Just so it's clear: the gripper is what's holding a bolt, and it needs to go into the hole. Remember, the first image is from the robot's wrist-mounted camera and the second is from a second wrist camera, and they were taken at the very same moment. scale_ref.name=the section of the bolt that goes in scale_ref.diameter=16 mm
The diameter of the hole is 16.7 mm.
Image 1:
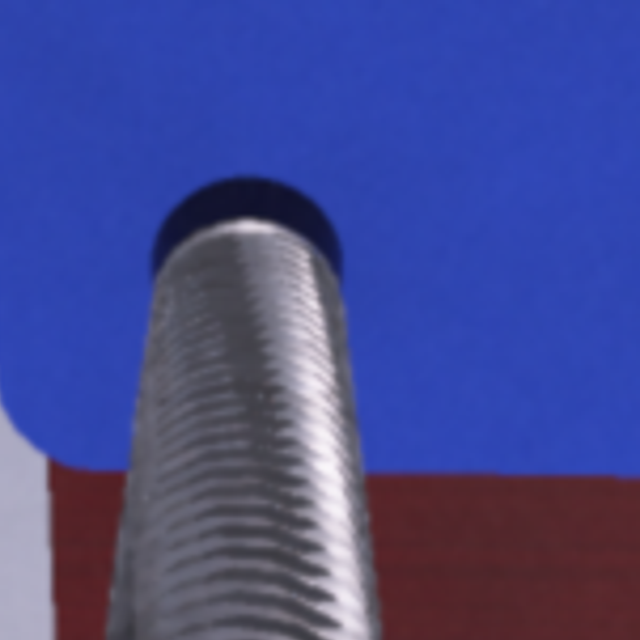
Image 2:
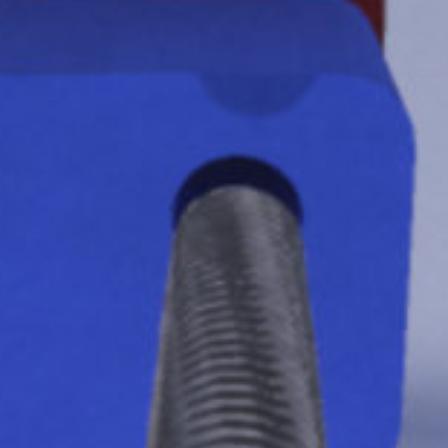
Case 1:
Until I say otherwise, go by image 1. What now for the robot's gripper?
It's lined up and straight, so push it straight in.
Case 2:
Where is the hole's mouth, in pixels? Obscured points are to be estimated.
[246, 268]
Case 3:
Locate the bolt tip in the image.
[246, 309]
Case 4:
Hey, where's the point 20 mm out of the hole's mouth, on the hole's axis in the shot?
[246, 344]
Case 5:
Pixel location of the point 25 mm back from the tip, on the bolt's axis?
[245, 419]
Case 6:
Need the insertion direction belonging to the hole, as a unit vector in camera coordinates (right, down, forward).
[-0.02, -0.52, 0.85]
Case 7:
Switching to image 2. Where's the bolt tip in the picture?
[237, 245]
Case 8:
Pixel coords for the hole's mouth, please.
[237, 217]
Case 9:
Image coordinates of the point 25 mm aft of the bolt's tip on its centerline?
[236, 321]
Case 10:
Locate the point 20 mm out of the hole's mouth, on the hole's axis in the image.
[236, 270]
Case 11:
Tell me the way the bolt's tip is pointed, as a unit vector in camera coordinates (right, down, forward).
[-0.02, -0.52, 0.85]
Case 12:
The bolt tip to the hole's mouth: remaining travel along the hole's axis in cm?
1.1 cm
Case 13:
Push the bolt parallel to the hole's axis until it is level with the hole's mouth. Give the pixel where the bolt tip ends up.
[237, 217]
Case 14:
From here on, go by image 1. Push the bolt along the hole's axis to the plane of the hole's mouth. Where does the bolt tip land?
[247, 268]
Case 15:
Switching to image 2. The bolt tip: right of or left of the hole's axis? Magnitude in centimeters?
0.0 cm
